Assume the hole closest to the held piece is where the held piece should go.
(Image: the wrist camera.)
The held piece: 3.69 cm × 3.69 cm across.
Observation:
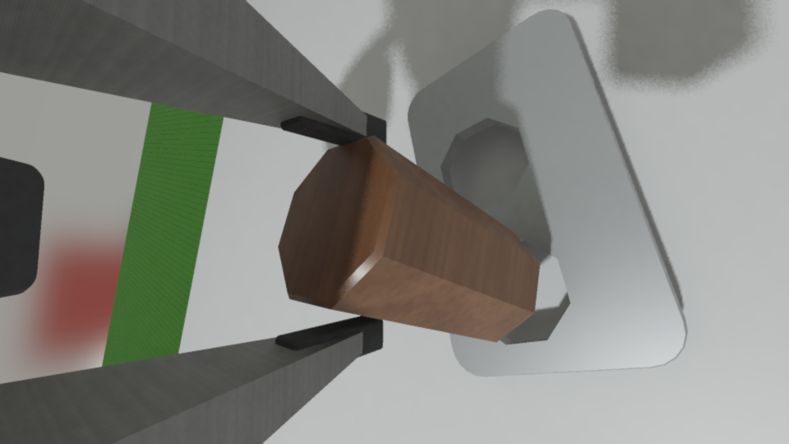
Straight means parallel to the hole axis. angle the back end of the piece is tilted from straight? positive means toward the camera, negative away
-2.0°
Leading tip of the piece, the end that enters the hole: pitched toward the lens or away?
Toward the lens
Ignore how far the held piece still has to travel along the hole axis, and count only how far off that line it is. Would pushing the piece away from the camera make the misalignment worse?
Yes
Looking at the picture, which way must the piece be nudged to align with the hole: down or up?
Down
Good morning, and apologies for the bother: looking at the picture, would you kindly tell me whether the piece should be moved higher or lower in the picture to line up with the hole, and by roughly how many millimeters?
Lower, by 3 mm
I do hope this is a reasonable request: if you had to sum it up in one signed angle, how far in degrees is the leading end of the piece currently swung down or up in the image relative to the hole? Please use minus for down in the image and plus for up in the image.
-12.0°
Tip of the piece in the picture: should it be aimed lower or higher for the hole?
higher
